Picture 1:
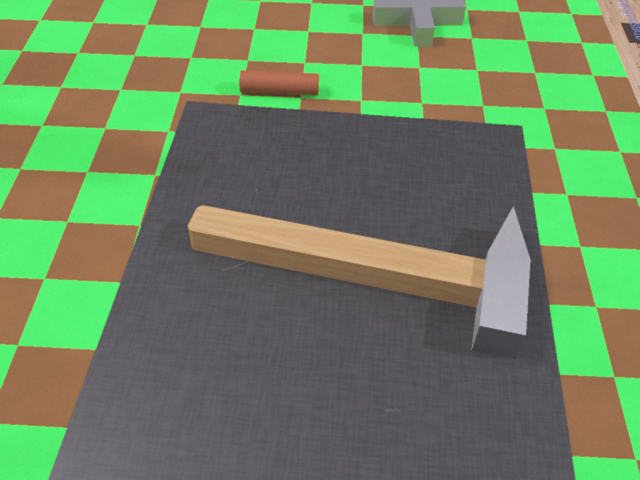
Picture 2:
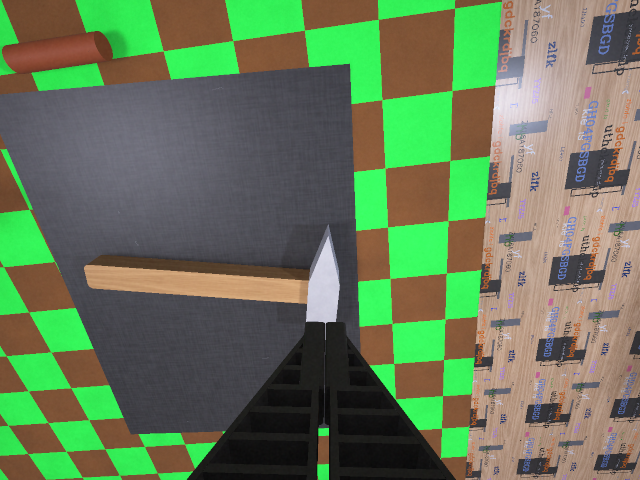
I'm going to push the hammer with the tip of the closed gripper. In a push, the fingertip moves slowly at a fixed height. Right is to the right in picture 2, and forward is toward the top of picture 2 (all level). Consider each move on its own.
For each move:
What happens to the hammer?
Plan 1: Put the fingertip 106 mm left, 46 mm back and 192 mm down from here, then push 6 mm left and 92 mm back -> It slides, and turns counterclockwise by about 40° (seen from above).
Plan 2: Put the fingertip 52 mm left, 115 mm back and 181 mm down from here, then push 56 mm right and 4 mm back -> It slides, and turns counterclockwise by about 25° (seen from above).
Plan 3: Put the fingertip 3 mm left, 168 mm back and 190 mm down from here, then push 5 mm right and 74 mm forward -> It slides, and turns counterclockwise by about 15° (seen from above).
